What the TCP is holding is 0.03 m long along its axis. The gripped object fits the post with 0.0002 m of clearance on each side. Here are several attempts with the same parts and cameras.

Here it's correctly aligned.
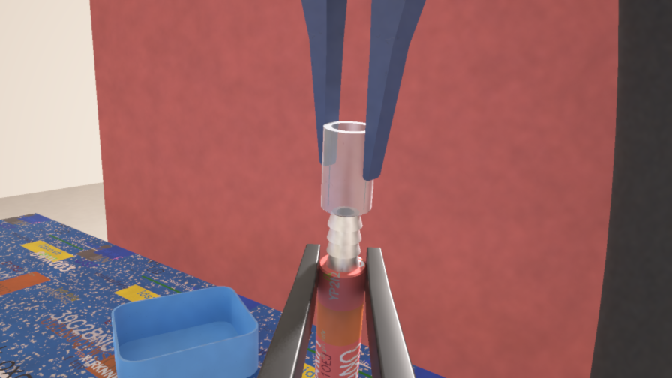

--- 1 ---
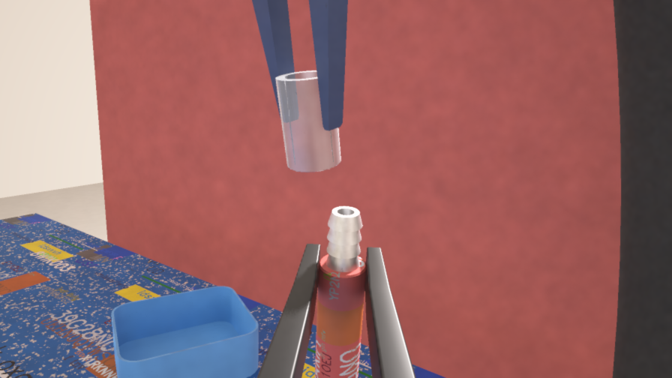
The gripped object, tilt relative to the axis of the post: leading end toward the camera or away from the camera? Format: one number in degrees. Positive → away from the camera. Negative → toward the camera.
3
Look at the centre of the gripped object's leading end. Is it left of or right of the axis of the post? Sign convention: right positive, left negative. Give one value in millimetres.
-12.0

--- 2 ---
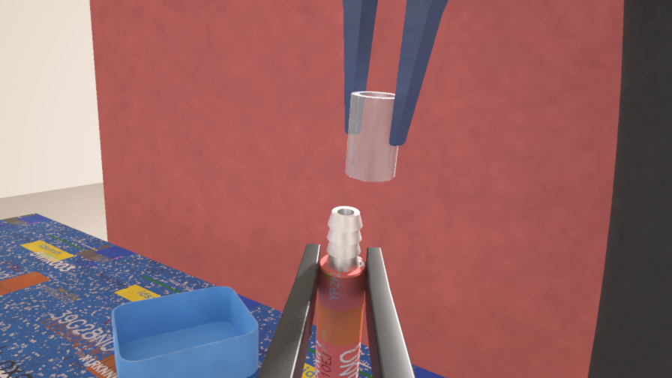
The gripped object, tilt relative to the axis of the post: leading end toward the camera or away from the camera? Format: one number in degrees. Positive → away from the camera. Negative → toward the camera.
-1
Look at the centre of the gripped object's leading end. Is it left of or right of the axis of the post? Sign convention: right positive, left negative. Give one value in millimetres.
8.0

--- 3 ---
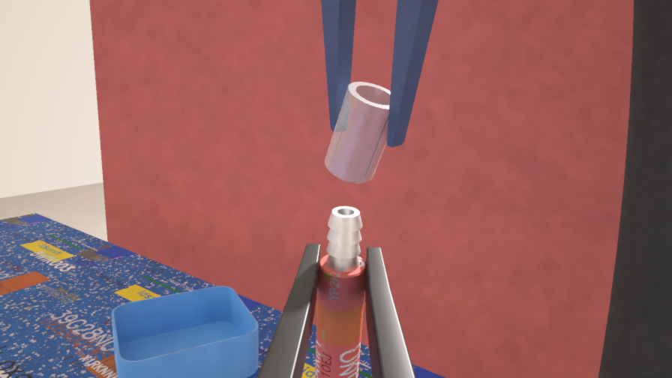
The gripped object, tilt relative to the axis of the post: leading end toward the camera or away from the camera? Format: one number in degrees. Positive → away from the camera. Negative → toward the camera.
14
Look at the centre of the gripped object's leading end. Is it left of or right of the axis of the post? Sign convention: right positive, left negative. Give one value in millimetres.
0.3

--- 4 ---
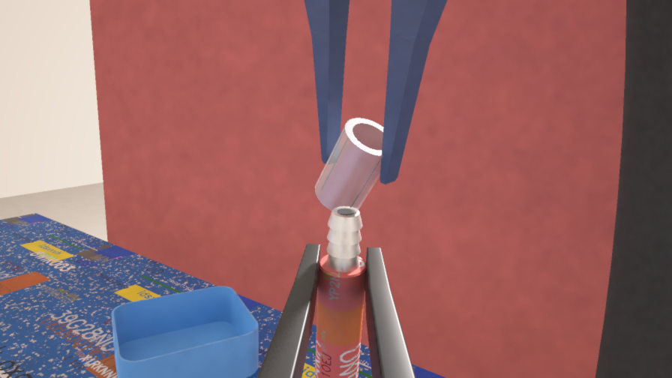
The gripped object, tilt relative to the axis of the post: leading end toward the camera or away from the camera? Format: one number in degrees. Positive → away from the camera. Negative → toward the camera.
22
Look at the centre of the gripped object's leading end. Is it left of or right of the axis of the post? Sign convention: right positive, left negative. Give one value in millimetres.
-3.2

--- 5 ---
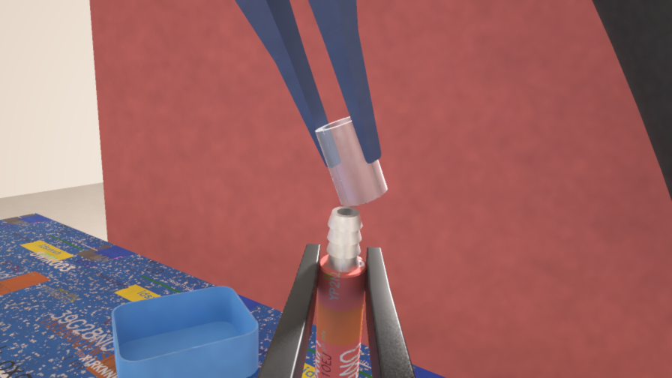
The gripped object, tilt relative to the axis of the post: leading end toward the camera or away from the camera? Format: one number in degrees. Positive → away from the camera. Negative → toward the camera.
-4
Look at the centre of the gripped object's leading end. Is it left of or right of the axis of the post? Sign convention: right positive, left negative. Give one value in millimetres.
6.5
